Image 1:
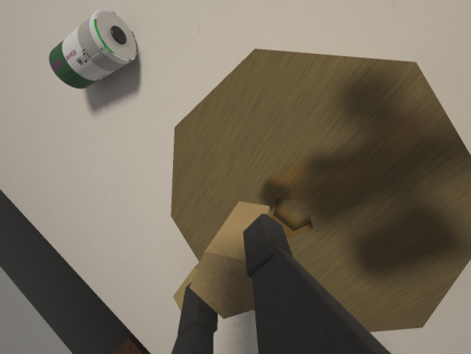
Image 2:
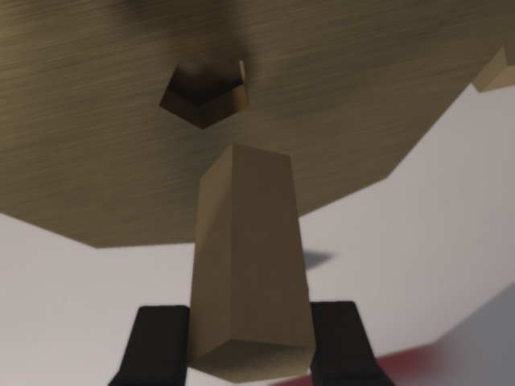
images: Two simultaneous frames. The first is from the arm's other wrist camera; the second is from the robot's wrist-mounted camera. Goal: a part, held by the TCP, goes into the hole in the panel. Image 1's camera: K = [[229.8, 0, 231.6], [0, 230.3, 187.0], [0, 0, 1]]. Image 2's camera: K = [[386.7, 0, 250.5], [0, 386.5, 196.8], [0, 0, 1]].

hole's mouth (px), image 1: (289, 217)
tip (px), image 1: (252, 223)
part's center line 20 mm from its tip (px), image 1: (242, 246)
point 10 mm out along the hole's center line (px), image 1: (284, 227)
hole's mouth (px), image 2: (207, 94)
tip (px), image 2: (248, 177)
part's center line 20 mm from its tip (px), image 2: (251, 253)
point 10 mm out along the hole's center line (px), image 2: (214, 126)
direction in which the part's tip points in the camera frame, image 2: [-0.03, -0.75, 0.66]
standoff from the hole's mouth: 16.3 mm
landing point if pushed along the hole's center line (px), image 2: (235, 125)
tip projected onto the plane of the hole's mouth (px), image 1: (264, 208)

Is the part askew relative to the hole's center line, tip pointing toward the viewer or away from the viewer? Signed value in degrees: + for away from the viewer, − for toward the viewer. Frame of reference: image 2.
9.0

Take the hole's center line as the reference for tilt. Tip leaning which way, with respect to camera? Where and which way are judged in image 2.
Away from the camera.

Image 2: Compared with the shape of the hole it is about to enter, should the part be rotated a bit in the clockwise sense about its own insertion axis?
No

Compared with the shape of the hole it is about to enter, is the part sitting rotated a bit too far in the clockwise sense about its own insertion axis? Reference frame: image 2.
Yes

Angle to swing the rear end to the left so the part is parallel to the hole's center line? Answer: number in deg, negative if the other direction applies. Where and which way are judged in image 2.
-9.6

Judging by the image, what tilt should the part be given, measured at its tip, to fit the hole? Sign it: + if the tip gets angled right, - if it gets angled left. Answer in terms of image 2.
-9.6°

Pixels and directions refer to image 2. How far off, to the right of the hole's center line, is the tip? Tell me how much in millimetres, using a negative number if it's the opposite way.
4.6

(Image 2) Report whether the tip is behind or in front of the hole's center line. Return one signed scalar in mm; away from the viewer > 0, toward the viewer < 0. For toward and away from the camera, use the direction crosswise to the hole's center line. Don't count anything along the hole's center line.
11.6

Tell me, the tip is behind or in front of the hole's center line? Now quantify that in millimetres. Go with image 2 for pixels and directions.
behind, 11.6 mm
